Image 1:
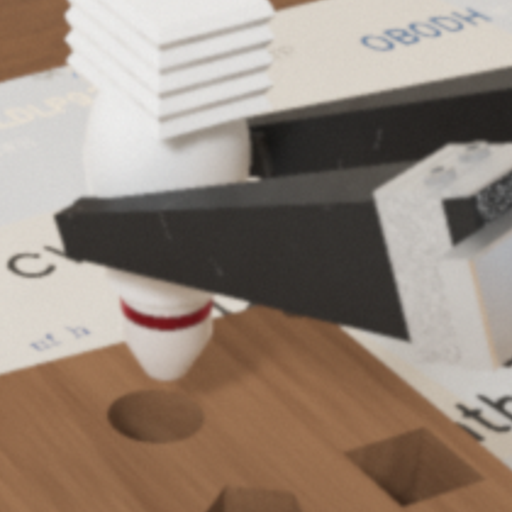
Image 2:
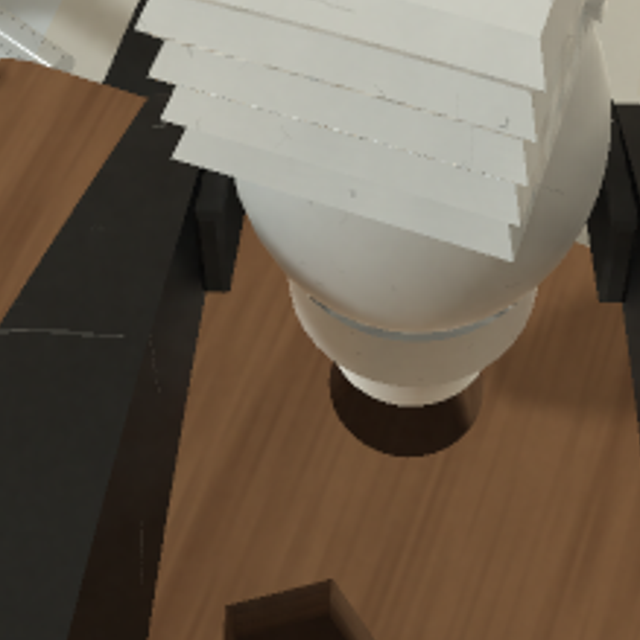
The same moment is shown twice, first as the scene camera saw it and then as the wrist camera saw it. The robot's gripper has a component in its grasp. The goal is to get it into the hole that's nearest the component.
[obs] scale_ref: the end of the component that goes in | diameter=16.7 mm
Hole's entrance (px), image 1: (155, 416)
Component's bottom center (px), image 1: (166, 367)
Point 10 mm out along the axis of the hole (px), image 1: (158, 371)
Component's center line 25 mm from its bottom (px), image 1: (166, 252)
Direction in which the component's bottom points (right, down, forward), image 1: [-0.02, 0.79, 0.61]
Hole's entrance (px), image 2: (407, 383)
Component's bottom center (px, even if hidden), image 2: (410, 362)
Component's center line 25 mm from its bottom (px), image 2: (414, 252)
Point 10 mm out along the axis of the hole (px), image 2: (414, 350)
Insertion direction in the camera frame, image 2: [-0.07, 0.45, 0.89]
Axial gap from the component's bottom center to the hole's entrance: 12.3 mm
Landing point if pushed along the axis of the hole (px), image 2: (401, 402)
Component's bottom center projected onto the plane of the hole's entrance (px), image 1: (163, 422)

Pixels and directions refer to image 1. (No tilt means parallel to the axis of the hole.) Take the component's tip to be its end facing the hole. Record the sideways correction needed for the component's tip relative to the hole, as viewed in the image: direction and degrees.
Left, 2°

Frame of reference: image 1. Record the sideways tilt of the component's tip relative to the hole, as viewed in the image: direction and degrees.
Right, 2°

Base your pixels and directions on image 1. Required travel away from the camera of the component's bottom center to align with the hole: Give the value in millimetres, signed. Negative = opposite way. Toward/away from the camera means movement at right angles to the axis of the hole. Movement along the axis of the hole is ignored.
2.1

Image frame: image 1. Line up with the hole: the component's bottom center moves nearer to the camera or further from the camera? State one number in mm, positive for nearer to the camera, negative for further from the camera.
-2.1

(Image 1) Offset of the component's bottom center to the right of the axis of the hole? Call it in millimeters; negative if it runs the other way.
1.4

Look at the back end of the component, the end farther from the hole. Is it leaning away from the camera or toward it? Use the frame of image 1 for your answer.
Toward it

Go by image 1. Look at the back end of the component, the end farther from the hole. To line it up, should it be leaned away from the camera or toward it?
Away
